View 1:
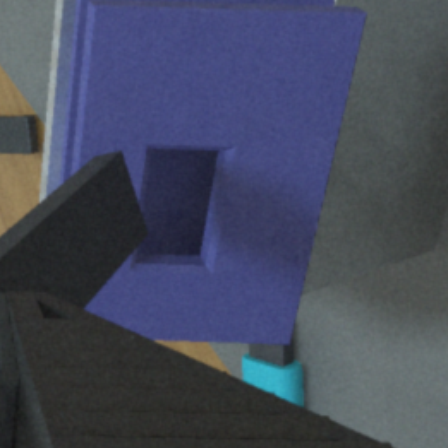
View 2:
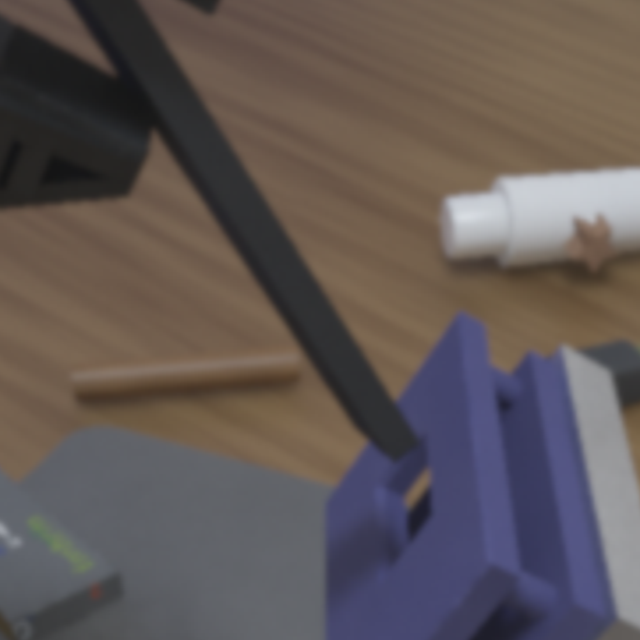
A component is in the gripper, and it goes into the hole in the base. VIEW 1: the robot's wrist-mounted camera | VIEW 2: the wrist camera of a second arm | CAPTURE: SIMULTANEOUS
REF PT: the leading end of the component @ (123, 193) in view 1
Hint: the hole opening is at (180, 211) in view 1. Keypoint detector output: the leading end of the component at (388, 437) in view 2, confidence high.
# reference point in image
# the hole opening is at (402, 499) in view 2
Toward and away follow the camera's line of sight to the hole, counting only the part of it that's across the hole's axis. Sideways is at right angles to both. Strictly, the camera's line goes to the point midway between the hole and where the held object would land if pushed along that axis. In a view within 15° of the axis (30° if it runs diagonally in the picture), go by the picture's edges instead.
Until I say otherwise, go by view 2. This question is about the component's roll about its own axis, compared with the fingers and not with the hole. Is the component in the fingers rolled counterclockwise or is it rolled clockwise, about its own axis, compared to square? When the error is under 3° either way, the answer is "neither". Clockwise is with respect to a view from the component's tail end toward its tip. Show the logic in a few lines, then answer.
Across its tip, its midline runs from (378, 445) to (398, 430)
Square in the fingers, that would run from (377, 442) to (399, 432)
So it's rolled about 25° counterclockwise
Final answer: counterclockwise
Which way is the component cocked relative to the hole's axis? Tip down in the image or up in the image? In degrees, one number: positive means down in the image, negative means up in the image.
26
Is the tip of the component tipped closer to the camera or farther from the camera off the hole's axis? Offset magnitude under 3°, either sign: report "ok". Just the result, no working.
farther
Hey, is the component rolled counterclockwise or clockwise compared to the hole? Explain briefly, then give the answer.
Across its tip, its midline runs from (378, 445) to (398, 430)
Matched to the hole, that would run from (377, 443) to (399, 432)
So it's rolled about 25° counterclockwise
Final answer: counterclockwise
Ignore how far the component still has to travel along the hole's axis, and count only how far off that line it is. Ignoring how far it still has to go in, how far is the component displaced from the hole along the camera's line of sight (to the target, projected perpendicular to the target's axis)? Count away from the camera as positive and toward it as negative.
-12.7 mm
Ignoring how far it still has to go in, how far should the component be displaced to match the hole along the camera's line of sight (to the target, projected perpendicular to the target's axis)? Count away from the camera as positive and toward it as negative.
+12.7 mm
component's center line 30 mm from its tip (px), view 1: (43, 272)
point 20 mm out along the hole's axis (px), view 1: (211, 267)
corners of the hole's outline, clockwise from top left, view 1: (152, 150), (227, 153), (207, 268), (136, 266)
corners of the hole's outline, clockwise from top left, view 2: (420, 426), (427, 515), (382, 574), (378, 484)
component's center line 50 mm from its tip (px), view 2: (176, 114)
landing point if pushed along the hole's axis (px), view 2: (450, 468)
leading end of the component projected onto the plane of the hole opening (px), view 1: (112, 169)
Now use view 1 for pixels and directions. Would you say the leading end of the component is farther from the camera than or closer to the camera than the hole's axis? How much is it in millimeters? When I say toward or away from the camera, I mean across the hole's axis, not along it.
closer, 12.6 mm
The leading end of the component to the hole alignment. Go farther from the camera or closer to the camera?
farther
